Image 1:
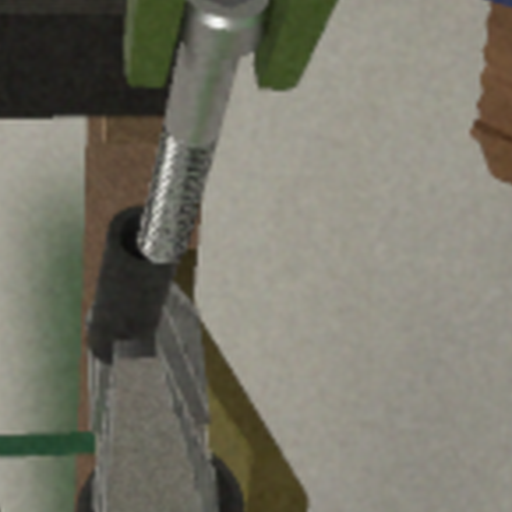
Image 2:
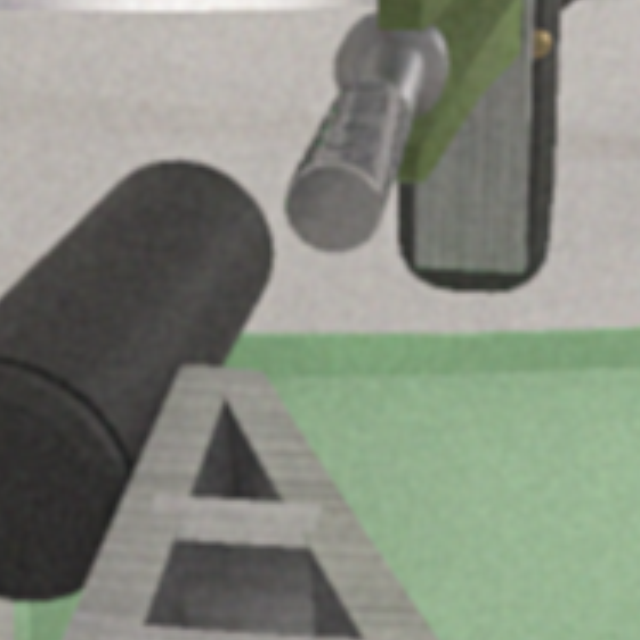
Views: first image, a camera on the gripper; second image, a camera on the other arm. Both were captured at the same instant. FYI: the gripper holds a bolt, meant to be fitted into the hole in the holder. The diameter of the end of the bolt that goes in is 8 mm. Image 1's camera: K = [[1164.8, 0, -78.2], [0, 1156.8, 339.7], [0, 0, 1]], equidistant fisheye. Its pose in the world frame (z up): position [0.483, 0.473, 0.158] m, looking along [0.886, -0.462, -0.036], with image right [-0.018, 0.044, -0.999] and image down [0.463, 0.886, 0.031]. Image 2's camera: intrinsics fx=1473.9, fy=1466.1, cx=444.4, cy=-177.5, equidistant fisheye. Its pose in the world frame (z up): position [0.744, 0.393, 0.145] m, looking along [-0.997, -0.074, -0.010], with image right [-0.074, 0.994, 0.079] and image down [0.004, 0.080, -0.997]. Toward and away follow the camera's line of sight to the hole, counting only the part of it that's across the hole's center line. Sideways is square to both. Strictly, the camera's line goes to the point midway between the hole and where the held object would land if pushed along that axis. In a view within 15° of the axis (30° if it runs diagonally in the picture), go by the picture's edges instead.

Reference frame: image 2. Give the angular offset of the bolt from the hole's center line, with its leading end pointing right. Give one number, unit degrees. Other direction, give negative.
1
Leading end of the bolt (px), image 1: (162, 243)
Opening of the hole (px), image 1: (145, 236)
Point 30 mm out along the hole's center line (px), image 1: (172, 128)
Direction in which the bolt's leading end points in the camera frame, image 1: [0.03, 0.48, 0.87]
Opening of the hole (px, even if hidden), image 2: (184, 246)
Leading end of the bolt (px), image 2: (332, 209)
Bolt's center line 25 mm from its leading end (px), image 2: (366, 127)
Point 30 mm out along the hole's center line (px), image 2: (266, 138)
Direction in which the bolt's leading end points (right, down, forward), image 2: [-0.05, 0.05, -1.00]
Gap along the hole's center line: 12 mm
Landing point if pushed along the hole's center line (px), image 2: (307, 260)
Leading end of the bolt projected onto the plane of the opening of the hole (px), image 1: (152, 281)
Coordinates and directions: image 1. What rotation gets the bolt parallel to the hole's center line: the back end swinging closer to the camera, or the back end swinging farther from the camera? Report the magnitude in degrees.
1 degree closer
